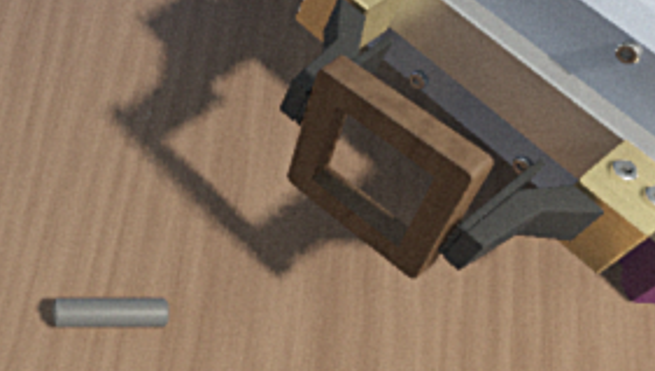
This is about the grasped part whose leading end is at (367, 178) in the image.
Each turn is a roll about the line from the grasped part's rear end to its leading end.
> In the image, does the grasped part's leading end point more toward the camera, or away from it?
toward

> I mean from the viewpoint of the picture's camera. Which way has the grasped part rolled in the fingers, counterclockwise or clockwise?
counterclockwise

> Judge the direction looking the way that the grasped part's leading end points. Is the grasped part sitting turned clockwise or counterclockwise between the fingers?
clockwise

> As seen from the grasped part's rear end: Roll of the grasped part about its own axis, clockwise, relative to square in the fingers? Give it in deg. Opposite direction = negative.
8

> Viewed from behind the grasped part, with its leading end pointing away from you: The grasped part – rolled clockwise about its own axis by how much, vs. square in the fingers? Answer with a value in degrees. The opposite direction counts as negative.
8
